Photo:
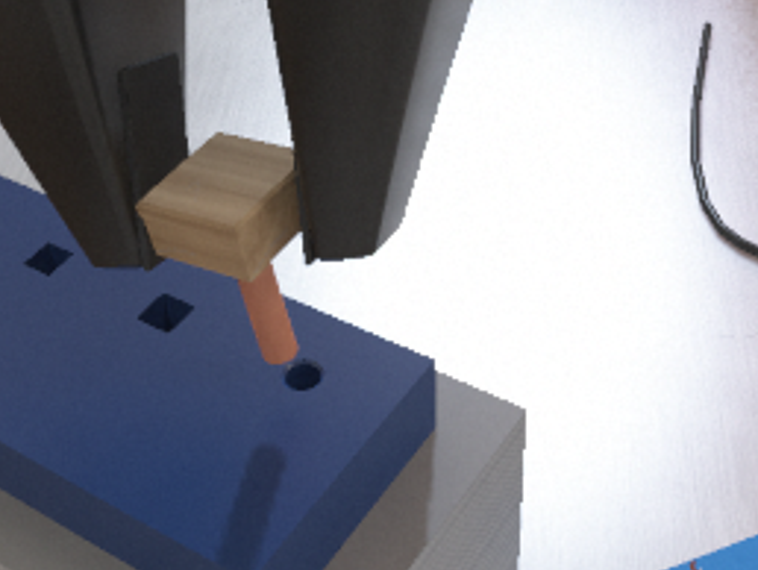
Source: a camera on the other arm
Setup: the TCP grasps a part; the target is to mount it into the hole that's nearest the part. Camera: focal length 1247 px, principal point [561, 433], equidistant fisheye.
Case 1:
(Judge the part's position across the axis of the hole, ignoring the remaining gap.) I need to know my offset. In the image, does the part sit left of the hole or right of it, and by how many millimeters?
Left of it, 2.5 mm
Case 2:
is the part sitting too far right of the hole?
no
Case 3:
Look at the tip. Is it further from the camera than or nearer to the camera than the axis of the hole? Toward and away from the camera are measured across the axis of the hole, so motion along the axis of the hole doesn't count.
Nearer
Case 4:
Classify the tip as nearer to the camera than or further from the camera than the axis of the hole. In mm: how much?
1.5 mm nearer
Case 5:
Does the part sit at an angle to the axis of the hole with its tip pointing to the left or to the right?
Right
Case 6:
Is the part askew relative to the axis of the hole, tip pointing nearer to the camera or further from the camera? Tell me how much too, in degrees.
4° nearer
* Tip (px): [280, 351]
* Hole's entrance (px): [302, 374]
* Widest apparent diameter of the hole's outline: 37 px
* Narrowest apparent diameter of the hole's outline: 26 px
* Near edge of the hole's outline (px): [304, 388]
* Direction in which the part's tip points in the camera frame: [0.08, 0.67, 0.73]
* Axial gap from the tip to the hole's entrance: 6.5 mm
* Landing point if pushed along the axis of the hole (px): [285, 385]
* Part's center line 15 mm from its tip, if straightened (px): [268, 267]
